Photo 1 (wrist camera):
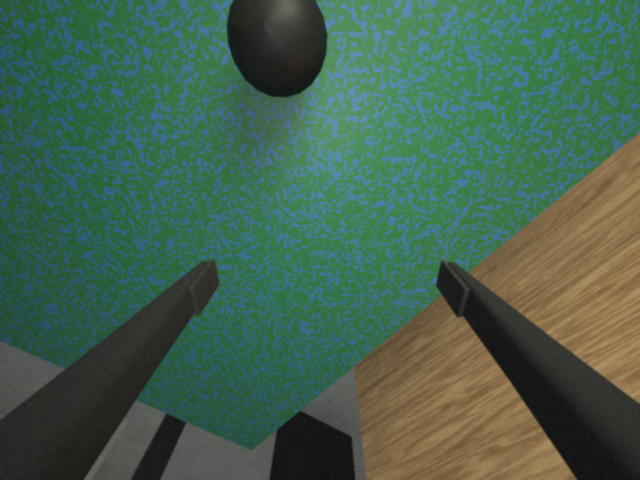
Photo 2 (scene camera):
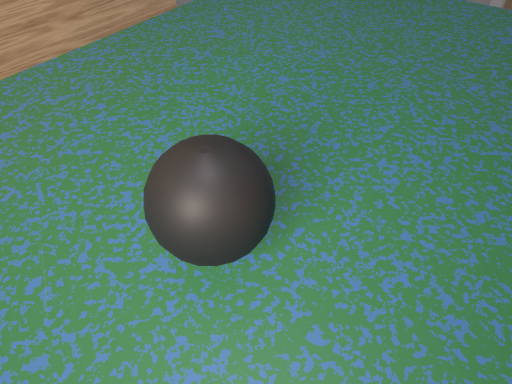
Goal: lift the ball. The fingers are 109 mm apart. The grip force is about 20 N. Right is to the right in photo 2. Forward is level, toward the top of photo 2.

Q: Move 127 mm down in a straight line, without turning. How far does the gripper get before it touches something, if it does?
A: About 118 mm
